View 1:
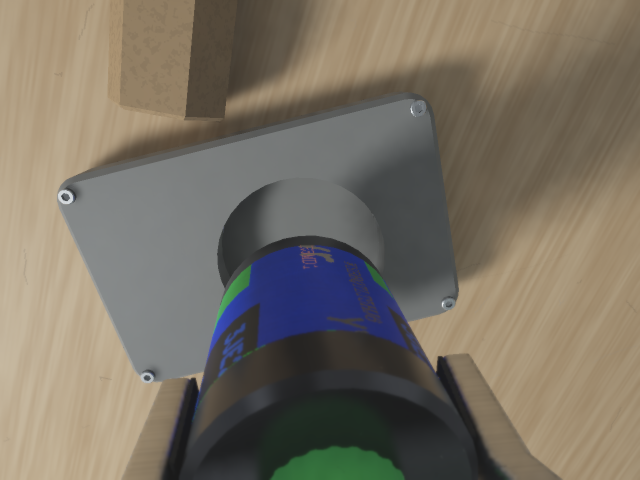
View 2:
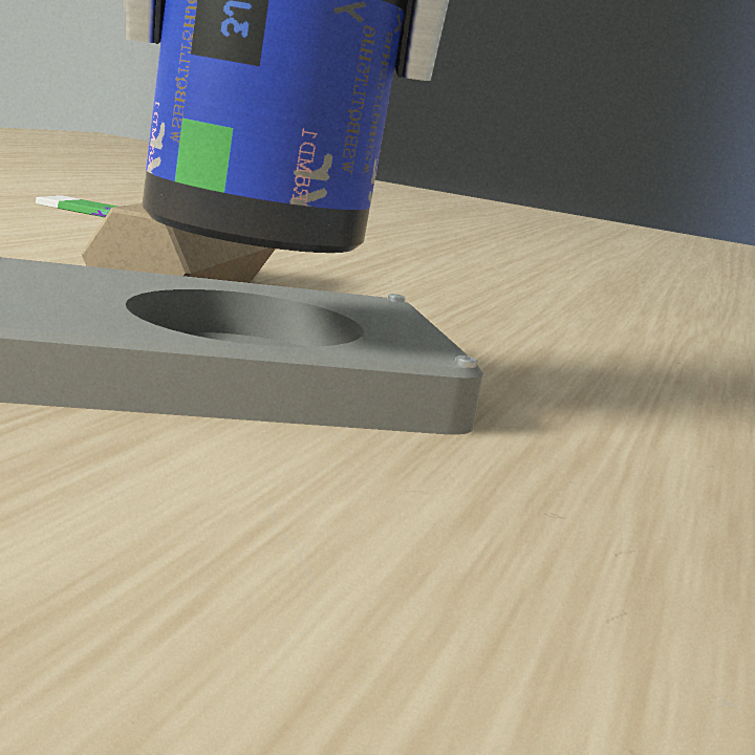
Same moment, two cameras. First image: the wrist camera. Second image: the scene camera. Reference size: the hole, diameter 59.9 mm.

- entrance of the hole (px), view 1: (302, 260)
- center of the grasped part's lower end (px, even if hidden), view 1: (305, 312)
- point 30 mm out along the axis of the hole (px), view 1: (305, 299)
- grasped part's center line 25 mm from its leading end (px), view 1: (312, 358)
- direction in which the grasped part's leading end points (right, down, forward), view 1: [-0.10, -0.33, 0.94]
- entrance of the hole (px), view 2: (246, 315)
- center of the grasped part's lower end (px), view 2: (253, 230)
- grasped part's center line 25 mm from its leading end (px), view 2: (269, 124)
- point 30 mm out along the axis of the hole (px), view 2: (260, 196)
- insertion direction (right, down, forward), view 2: [-0.14, 0.96, 0.25]
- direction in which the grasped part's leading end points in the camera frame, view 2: [-0.17, 0.95, 0.25]
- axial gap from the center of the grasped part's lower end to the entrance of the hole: 22.7 mm
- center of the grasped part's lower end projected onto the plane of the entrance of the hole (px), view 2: (243, 322)
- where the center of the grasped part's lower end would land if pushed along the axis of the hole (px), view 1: (303, 282)

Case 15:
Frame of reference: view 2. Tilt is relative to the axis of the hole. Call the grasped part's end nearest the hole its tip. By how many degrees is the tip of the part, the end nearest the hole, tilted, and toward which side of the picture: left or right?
2° to the left

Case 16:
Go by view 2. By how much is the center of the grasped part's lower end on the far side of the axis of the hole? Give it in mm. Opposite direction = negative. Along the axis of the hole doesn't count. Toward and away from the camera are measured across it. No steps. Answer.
-8.6

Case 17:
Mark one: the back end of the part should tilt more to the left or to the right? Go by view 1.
left

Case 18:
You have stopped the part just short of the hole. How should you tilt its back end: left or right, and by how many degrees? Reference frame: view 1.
Left, 2°
